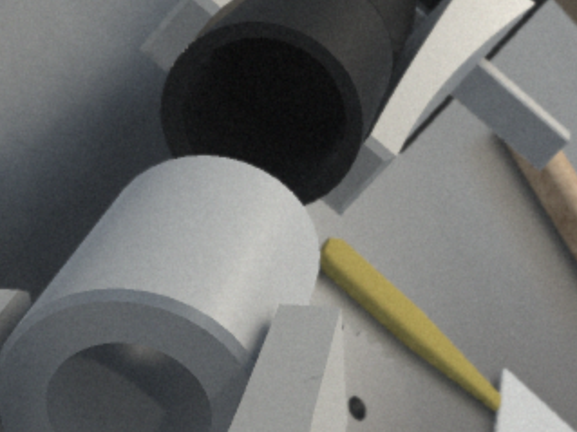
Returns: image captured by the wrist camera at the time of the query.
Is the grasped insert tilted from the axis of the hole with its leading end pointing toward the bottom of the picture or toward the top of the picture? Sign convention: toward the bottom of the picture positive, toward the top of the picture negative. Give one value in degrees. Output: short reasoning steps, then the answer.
Leading end at (213, 251)
10 mm back along its center line: (175, 322)
If it were straight, that would be at (171, 315)
The difference has a component of 7.3 px toward the bottom of the picture
At about 11.02 px/mm, that's 7.3 / 11.02 = 0.7 mm
Its back end leans asin(0.7 / 10) = 4° that way, so its leading end points toward the top of the picture
Answer: -4
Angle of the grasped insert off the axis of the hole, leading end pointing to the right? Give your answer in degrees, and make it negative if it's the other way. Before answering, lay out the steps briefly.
Leading end at (213, 251)
10 mm back along its center line: (175, 322)
If it were straight, that would be at (171, 315)
The difference has a component of 3.2 px to the right
At about 12.32 px/mm, that's 3.2 / 12.32 = 0.3 mm
Its back end leans asin(0.3 / 10) = 2° that way, so its leading end points to the left
Answer: -2
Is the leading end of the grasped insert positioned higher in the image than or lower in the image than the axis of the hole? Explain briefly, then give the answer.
Leading end at (213, 251), hole at (261, 119)
Gap along the axis ≈ 29.0 mm
Pushed straight in, it lands at (292, 129)
Its miss has a component of 9.4 px toward the bottom of the picture
Scale that way ≈ 7.63 px/mm
Offset = 9.4 / 7.63 = 1.2 mm
Answer: Lower
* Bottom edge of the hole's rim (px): (266, 195)
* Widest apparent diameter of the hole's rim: 168 px
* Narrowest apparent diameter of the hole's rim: 152 px
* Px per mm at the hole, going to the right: 8.1
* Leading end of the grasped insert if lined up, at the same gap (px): (171, 238)
